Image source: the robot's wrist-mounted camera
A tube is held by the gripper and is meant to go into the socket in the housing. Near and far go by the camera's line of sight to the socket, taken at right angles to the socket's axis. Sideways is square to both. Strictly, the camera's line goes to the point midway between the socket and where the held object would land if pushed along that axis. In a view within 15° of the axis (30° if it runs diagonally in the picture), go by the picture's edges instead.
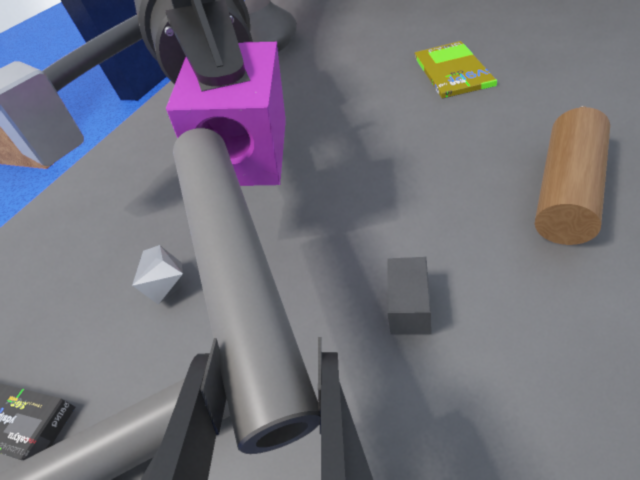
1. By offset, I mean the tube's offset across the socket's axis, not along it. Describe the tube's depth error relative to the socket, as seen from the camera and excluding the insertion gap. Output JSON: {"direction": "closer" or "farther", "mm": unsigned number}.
{"direction": "farther", "mm": 6}

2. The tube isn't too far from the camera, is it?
Yes, it is.

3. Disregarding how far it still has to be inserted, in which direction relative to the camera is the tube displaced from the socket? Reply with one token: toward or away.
away

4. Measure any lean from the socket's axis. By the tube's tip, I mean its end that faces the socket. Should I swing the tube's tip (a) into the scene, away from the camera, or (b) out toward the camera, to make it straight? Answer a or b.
b

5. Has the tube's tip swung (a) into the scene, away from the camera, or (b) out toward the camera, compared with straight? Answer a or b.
a

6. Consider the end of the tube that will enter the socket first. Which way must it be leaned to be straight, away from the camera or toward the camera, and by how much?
Toward the camera, 11°

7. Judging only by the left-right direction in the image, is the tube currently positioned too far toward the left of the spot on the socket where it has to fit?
Yes

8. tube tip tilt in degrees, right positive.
-18

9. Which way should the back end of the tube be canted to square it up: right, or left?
It should be canted left.

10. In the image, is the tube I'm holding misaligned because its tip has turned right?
No
